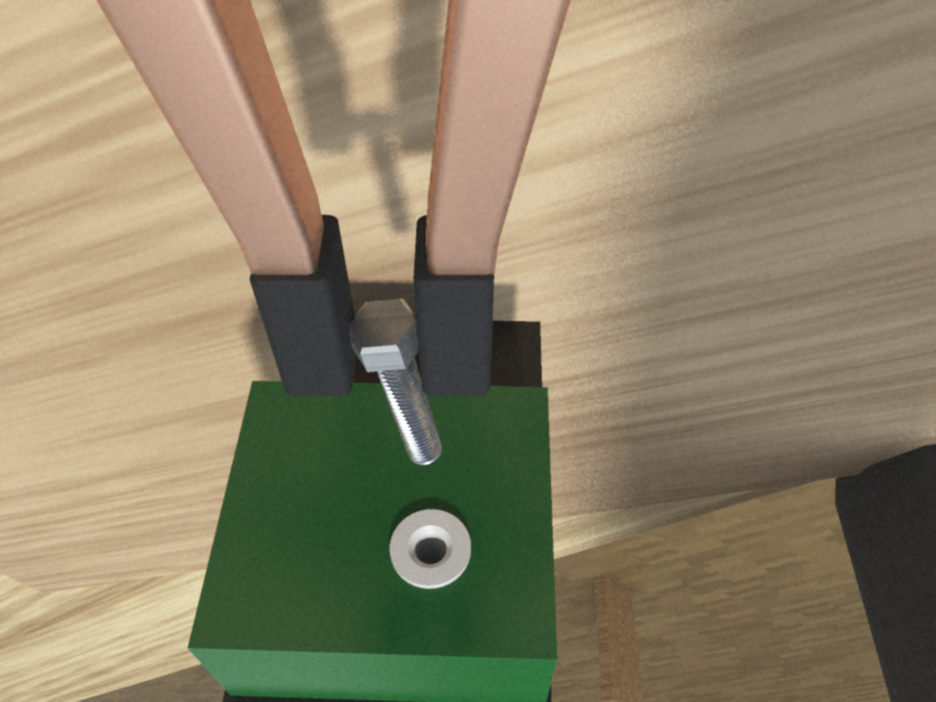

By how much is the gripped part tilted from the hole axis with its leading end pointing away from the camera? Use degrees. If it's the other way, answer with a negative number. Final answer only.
-1

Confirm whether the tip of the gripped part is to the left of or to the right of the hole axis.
right

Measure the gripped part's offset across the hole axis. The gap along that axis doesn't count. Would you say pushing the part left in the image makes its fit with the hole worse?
No

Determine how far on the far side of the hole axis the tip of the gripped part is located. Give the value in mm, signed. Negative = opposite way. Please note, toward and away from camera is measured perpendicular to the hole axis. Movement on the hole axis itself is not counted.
4.4

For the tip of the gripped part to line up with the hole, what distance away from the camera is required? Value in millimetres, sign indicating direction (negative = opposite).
-4.4

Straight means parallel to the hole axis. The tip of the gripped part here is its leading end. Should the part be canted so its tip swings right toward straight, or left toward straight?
Left

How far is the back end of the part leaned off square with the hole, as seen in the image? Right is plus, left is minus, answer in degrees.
-7°
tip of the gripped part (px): (425,450)
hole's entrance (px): (430,546)
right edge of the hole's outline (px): (446,544)
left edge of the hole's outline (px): (414,548)
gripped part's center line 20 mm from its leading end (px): (402,383)
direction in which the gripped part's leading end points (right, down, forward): [0.13, 0.61, 0.78]
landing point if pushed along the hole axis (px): (432,525)
